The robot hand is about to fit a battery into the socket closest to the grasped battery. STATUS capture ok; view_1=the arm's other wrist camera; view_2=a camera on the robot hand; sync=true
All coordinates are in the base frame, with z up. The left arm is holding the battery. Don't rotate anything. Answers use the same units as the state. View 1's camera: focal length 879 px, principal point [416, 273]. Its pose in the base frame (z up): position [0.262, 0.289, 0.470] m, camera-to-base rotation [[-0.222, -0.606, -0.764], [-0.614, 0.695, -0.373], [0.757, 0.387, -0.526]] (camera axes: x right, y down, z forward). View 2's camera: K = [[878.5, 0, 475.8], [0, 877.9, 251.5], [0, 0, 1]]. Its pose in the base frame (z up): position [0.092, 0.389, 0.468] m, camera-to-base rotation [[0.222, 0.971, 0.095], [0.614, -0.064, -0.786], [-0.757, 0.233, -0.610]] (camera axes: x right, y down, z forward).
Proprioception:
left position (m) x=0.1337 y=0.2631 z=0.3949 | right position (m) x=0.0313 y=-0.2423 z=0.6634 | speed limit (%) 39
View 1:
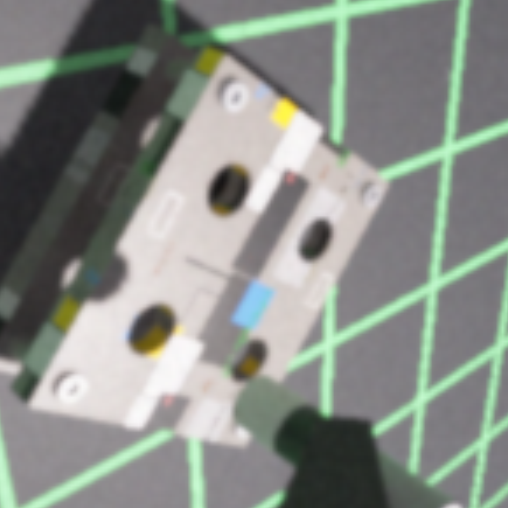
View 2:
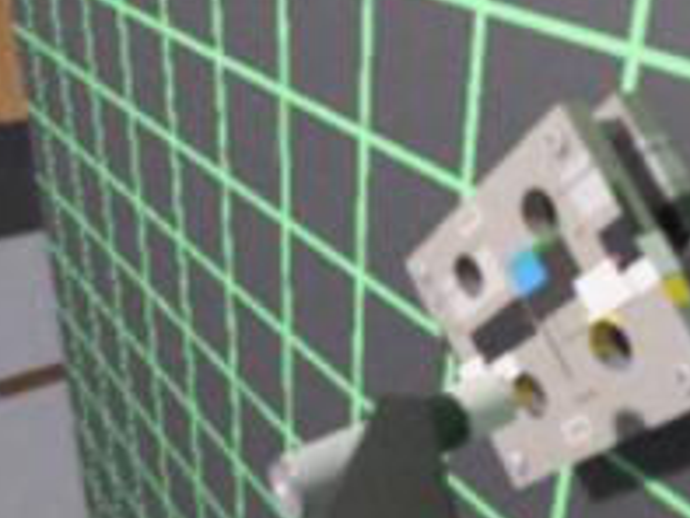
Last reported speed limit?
39%
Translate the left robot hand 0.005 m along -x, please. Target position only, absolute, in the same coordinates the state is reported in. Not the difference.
x=0.1287 y=0.2631 z=0.3949
